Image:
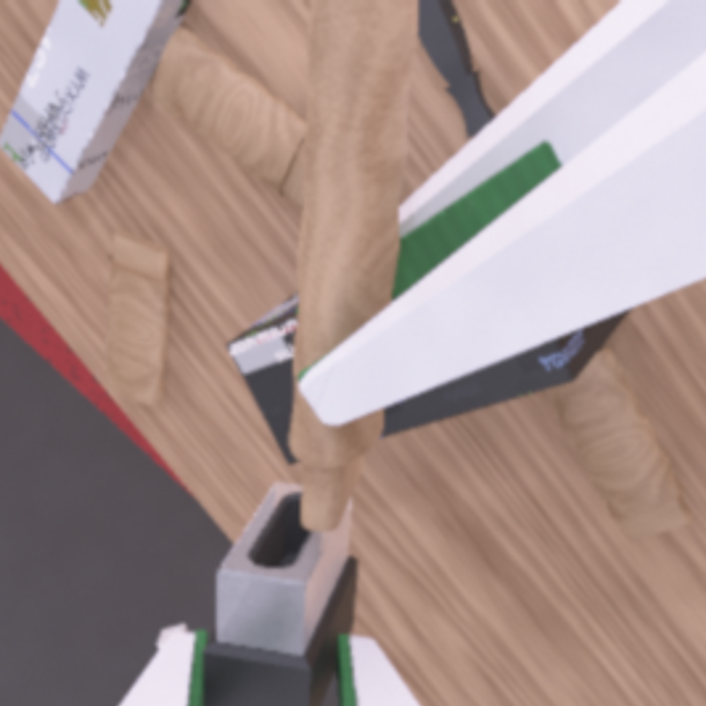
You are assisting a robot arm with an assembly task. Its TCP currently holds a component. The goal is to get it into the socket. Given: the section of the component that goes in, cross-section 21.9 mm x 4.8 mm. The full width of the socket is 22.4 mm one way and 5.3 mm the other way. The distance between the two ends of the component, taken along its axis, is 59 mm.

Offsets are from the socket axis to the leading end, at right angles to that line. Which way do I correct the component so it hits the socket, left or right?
left
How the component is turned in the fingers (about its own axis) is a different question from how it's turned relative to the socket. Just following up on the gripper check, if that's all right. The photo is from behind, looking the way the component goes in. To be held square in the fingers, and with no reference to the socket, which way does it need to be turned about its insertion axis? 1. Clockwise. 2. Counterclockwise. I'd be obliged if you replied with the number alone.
2
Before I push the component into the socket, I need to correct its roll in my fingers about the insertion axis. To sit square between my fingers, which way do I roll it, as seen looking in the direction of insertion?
Counterclockwise
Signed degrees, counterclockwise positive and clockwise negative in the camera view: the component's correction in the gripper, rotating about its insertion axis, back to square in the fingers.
13°
